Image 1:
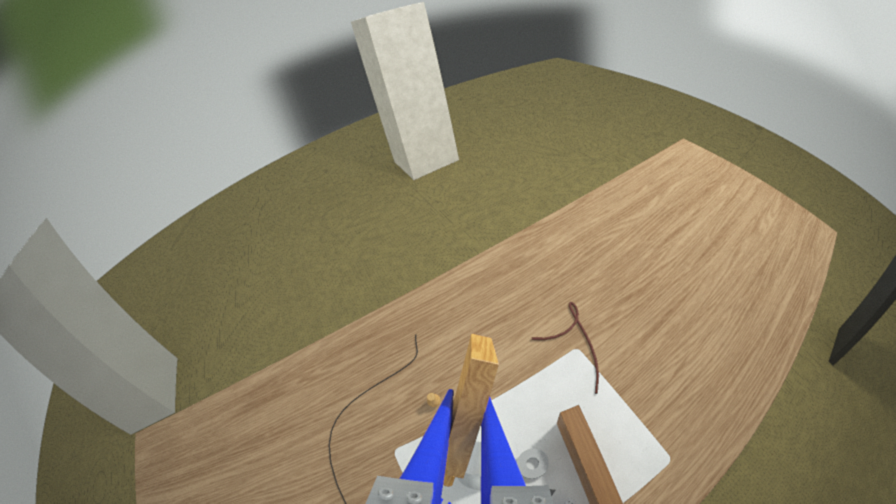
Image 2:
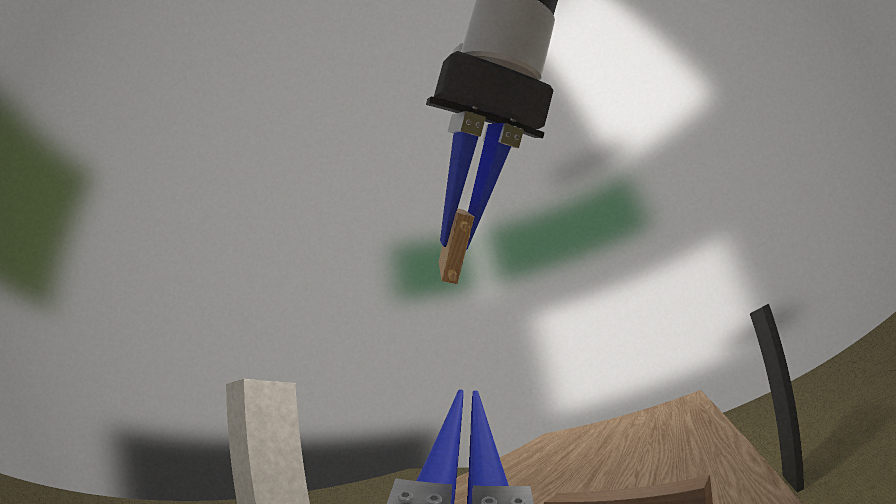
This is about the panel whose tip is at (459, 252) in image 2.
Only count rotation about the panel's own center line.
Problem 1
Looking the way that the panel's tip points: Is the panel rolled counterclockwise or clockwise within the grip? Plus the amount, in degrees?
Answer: counterclockwise, 1°
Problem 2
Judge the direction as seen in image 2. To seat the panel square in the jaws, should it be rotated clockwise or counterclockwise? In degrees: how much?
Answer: counterclockwise, 1°
